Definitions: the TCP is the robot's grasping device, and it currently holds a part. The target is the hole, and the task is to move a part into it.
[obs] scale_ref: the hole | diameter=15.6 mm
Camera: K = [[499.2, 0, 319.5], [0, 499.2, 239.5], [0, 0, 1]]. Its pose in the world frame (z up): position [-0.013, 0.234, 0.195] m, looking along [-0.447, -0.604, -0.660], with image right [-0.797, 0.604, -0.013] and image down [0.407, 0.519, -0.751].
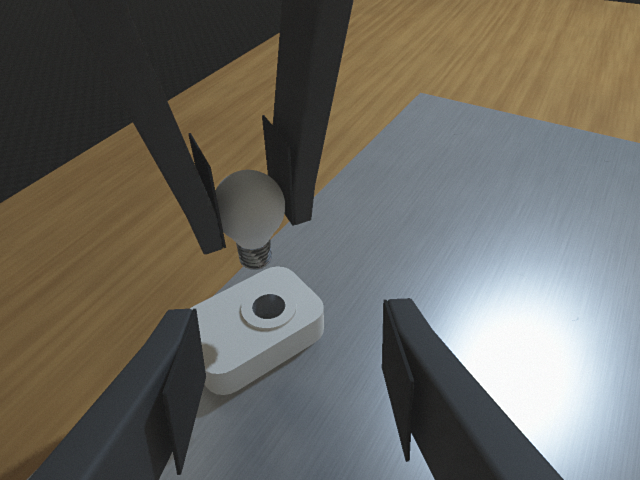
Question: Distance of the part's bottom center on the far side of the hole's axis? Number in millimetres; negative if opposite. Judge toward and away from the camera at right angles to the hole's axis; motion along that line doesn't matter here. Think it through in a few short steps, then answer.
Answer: Bottom at [255, 258], hole at [268, 306]
Gap along the axis ≈ 33.5 mm
Pushed straight in, it lands at [262, 310]
Its miss has a component of 3.4 px toward the camera
Scale that way ≈ 1.62 px/mm
Offset = 3.4 / 1.62 = 2.1 mm
=> -2.1

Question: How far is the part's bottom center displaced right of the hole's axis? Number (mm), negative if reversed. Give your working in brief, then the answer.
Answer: Bottom at [255, 258], hole at [268, 306]
Gap along the axis ≈ 33.5 mm
Pushed straight in, it lands at [262, 310]
Its miss has a component of 6.6 px left
Scale that way ≈ 2.16 px/mm
Offset = 6.6 / 2.16 = 3.1 mm
=> -3.1

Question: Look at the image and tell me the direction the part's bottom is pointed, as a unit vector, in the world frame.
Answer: [-0.05, -0.12, -0.99]

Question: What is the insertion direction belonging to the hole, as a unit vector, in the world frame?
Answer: [0.00, 0.00, -1.00]

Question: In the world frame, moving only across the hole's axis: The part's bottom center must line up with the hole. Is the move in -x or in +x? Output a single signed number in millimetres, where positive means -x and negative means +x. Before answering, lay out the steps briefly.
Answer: Move right ≈ 3.1 mm, along [-0.89, 0.45, 0.00]
Move away from the camera ≈ 2.1 mm, along [-0.45, -0.89, 0.00]
x: 3.1 × -0.89 + 2.1 × -0.45 = -3.7 mm
=> 3.7

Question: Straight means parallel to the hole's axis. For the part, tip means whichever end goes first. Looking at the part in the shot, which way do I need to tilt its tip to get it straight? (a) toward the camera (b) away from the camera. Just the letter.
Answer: a

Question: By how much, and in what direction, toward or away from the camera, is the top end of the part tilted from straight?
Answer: 7° toward the camera
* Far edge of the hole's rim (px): [267, 294]
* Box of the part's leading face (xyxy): [239, 246, 271, 270]
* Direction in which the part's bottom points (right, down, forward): [-0.02, 0.66, 0.75]
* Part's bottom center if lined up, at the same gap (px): [262, 253]
